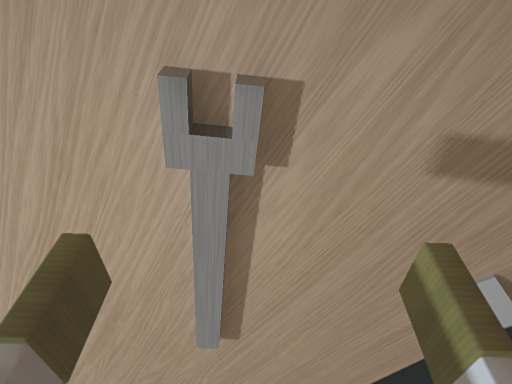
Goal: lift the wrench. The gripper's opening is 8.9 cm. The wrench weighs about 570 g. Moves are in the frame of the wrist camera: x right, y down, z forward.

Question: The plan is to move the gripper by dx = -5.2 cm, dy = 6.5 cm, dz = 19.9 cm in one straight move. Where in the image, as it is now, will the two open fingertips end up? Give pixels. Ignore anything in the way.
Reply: (150, 284) and (247, 287)

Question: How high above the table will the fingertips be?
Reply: -2.3 cm

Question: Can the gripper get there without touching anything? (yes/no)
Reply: no

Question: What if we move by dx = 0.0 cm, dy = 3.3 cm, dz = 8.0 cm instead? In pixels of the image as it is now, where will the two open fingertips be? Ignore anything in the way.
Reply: (174, 289) and (337, 293)

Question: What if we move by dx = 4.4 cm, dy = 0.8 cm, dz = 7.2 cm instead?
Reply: (255, 245) and (426, 249)

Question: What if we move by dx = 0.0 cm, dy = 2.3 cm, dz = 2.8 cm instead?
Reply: (139, 304) and (374, 311)
